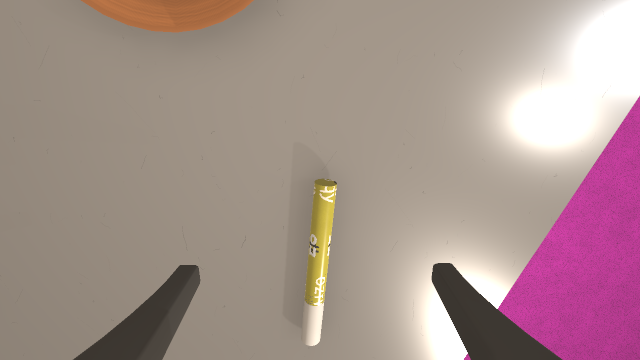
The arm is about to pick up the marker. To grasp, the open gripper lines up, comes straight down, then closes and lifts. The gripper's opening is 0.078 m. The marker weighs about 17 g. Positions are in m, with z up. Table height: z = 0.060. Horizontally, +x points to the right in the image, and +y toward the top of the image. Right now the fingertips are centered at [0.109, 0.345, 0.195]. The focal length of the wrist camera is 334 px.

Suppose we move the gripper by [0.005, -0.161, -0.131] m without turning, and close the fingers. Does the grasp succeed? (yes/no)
no
